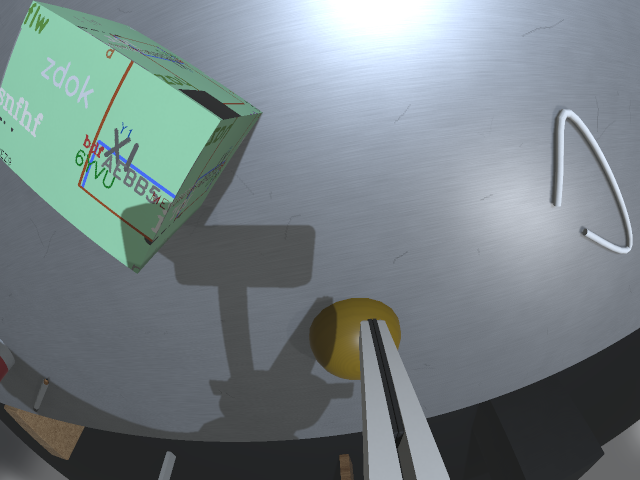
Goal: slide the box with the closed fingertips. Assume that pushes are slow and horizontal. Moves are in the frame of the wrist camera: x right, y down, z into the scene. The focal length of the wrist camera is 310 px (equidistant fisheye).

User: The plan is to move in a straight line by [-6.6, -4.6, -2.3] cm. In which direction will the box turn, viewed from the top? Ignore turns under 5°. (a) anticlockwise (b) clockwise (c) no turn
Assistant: c

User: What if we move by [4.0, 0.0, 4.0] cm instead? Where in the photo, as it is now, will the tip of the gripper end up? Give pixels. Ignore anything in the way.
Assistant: [437, 301]

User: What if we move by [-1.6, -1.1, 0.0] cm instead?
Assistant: [324, 297]

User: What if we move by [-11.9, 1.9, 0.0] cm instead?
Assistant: [84, 352]

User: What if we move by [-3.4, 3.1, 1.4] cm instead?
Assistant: [279, 390]

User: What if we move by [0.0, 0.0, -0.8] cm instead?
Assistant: [374, 335]

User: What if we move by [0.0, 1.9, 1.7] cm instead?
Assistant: [362, 359]

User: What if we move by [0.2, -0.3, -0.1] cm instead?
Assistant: [378, 319]
